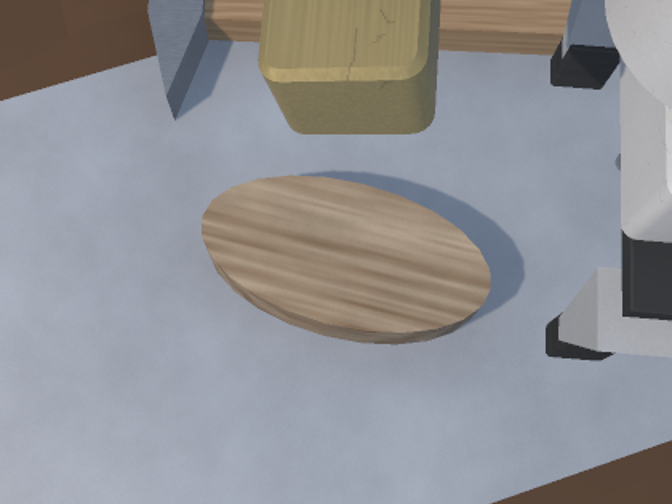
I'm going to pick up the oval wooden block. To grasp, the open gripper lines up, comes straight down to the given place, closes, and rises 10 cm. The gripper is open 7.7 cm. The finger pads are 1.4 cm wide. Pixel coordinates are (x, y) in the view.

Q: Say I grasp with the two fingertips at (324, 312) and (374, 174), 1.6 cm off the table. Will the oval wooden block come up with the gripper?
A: No
